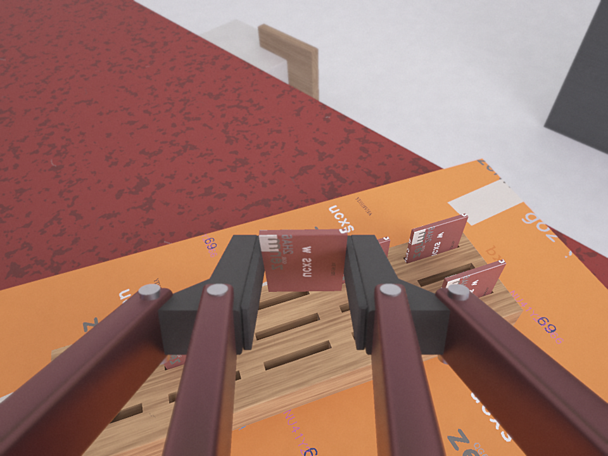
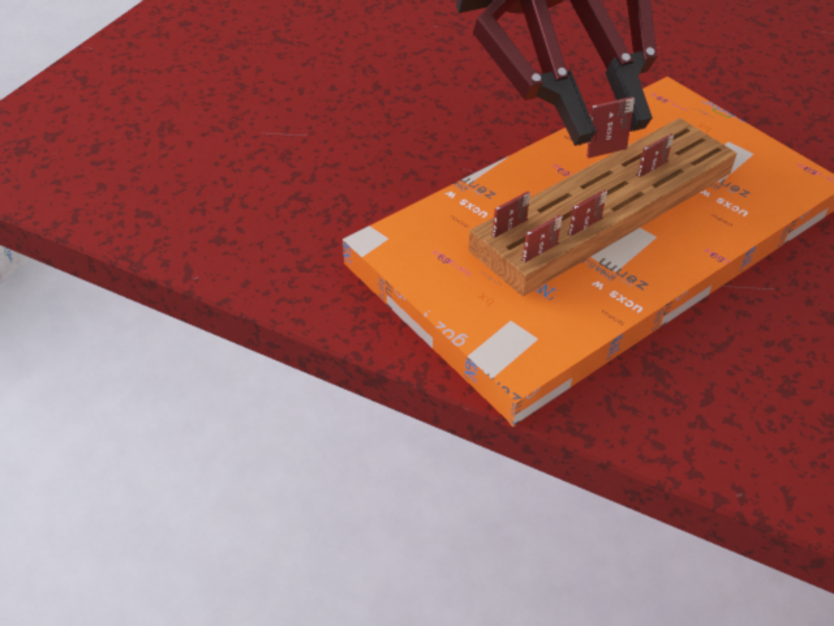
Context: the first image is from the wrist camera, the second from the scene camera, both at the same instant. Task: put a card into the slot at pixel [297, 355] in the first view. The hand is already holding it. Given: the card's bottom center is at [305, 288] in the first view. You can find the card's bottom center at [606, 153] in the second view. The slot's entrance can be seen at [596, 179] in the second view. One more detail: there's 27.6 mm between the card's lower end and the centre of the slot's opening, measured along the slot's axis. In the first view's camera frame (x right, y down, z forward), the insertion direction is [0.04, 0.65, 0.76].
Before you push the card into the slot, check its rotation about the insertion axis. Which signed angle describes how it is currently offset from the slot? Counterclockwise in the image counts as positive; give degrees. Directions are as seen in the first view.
-19°
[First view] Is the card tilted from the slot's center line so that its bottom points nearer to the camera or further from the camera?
further
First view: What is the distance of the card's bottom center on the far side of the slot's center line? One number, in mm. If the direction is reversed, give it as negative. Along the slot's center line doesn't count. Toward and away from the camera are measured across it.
+10.0
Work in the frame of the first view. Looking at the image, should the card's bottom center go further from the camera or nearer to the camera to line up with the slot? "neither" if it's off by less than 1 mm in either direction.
nearer
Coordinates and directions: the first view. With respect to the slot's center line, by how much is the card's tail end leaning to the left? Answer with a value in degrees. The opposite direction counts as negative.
-1
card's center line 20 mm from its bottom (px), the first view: [303, 256]
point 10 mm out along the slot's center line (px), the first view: [296, 342]
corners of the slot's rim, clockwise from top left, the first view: [263, 362], [328, 339], [332, 348], [265, 370]
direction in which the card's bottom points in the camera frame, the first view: [0.02, 0.59, 0.80]
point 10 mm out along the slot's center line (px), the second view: [599, 166]
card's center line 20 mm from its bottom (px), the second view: [610, 121]
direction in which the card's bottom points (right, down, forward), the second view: [0.03, 0.73, 0.69]
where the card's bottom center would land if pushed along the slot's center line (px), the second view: [599, 191]
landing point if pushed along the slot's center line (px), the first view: [307, 328]
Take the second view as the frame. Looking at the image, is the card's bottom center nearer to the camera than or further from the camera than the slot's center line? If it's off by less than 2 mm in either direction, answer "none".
nearer
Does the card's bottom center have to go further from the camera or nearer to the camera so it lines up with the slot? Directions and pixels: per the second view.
further
